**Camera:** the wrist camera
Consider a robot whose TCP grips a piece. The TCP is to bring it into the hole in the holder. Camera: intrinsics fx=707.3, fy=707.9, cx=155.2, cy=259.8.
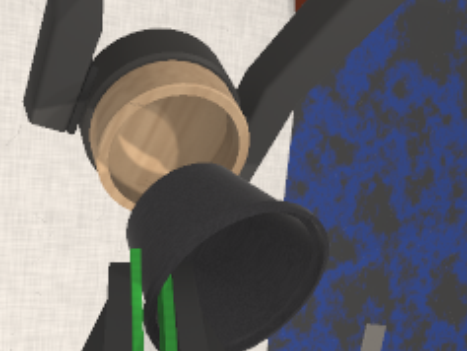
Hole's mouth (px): [174, 155]
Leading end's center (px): [185, 217]
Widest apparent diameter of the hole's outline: 135 px
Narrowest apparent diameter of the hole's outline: 109 px
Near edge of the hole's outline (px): [153, 101]
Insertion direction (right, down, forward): [-0.21, -0.66, 0.72]
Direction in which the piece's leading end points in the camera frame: [-0.42, -0.63, 0.66]
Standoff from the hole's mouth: 12.6 mm
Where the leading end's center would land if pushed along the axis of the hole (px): [171, 182]
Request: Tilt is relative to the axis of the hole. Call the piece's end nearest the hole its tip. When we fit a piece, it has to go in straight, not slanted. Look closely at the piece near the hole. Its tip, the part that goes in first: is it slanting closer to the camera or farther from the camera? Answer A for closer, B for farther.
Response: A
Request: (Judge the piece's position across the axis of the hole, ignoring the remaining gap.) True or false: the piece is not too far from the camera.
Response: False
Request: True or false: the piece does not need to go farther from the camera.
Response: True
